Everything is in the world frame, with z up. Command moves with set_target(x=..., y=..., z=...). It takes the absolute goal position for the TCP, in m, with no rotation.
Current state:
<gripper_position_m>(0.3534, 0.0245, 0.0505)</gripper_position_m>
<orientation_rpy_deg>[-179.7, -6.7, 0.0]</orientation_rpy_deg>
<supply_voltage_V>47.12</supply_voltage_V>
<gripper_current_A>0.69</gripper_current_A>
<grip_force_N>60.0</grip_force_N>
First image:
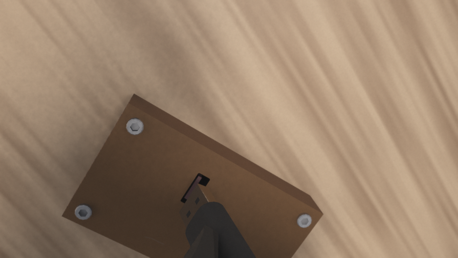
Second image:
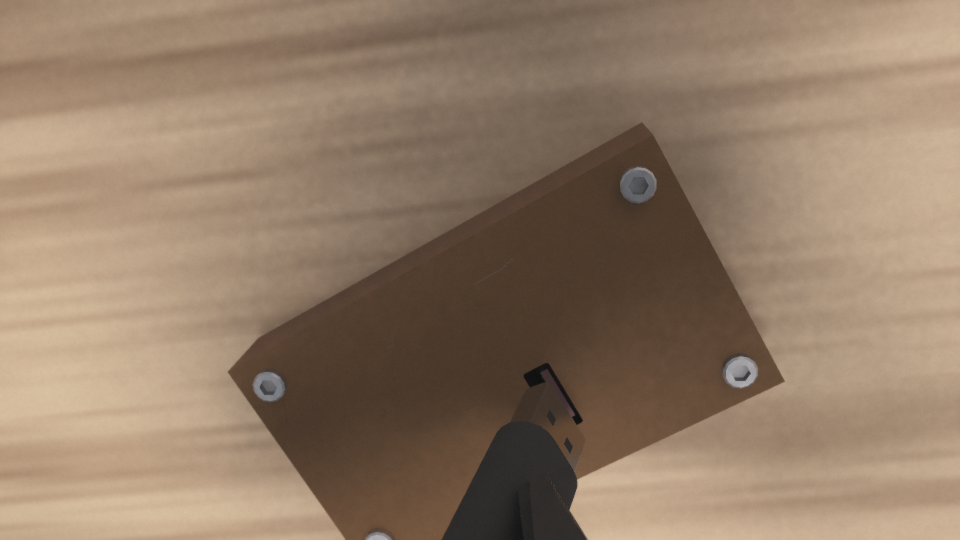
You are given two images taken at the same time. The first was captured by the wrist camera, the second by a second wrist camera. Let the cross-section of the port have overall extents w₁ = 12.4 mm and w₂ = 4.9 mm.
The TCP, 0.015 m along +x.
set_target(x=0.3684, y=0.0245, z=0.0505)
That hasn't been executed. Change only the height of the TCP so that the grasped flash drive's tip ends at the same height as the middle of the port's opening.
set_target(x=0.3534, y=0.0245, z=0.0430)
